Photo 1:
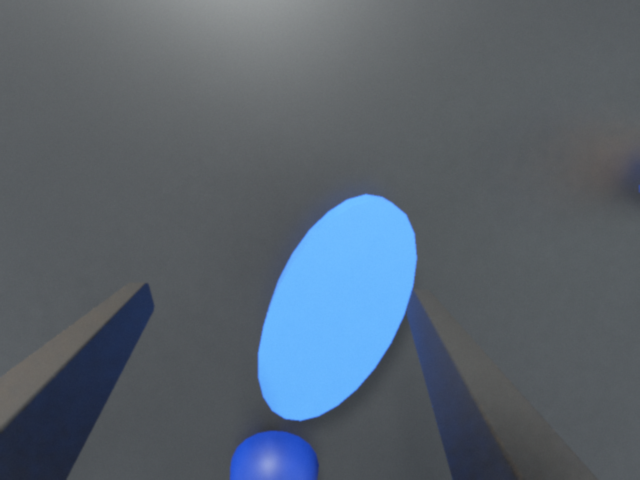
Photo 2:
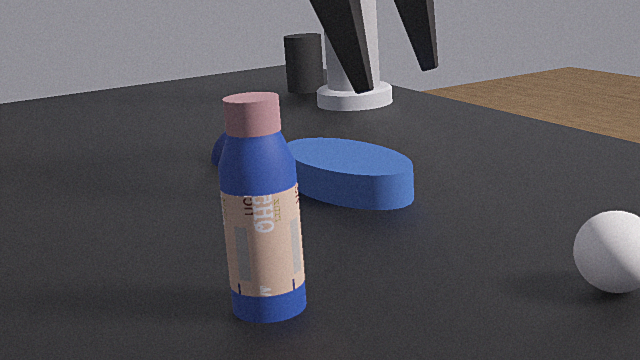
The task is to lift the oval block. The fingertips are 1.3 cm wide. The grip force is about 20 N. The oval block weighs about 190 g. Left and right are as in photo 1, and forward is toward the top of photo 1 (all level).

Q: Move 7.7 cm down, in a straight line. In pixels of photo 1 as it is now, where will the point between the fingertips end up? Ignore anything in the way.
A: [293, 243]

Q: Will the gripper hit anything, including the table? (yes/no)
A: yes
